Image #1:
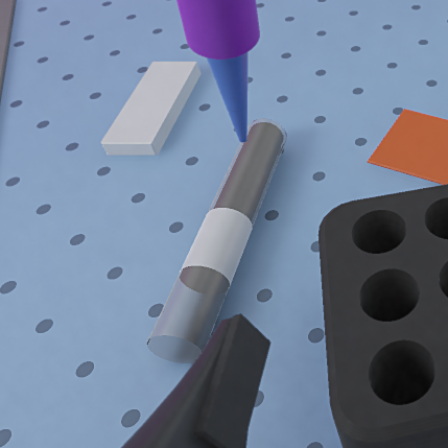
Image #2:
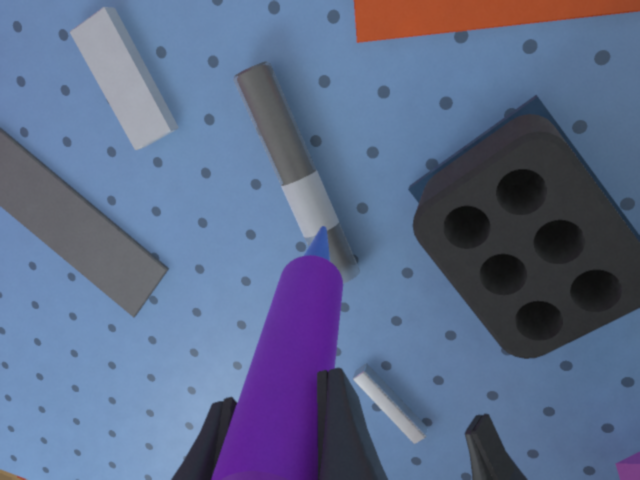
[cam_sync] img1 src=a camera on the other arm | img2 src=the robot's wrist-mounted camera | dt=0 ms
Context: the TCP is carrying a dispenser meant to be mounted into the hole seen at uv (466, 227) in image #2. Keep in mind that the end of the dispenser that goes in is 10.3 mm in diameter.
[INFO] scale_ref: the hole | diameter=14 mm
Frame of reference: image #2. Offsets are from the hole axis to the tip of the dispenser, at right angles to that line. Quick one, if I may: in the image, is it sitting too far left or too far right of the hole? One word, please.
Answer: left
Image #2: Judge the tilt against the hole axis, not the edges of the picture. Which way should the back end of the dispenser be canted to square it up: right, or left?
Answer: It should be canted left.
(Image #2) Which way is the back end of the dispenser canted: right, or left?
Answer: It's canted right.
